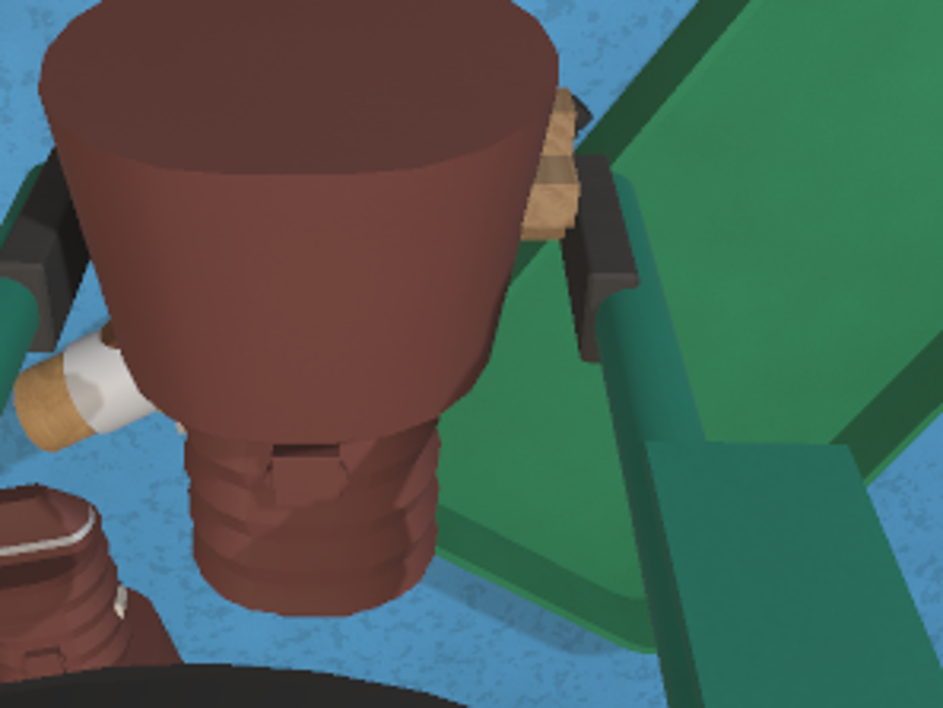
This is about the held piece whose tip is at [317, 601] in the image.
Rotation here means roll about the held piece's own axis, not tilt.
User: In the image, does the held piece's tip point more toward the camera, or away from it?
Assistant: away
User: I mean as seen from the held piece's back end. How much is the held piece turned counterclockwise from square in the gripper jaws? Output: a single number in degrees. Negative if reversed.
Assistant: 2
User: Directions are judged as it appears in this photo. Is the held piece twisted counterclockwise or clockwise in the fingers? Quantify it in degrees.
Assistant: counterclockwise, 2°
